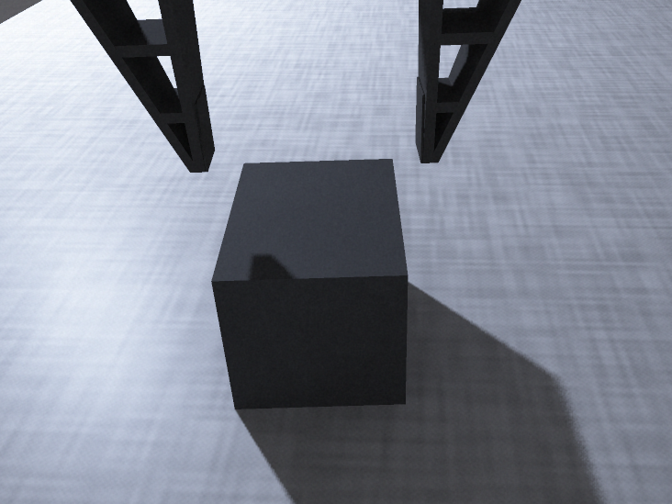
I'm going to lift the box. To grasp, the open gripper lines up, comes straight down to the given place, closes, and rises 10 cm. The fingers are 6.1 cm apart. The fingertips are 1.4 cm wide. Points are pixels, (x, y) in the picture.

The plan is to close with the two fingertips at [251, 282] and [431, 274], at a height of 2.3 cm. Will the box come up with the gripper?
No.
